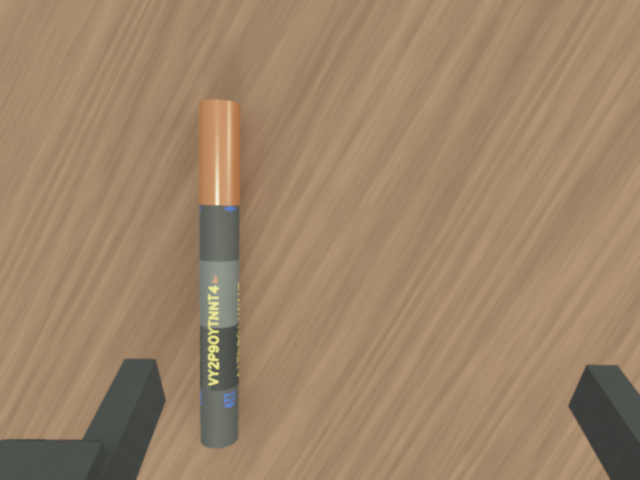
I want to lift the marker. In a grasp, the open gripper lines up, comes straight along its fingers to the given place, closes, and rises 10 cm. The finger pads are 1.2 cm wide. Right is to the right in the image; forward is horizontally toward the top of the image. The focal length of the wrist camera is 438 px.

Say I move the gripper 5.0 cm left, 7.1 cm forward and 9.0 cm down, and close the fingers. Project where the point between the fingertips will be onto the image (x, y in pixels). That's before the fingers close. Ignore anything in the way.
[217, 107]

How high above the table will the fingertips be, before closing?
1.1 cm

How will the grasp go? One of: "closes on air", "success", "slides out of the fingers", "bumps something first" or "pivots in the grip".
success
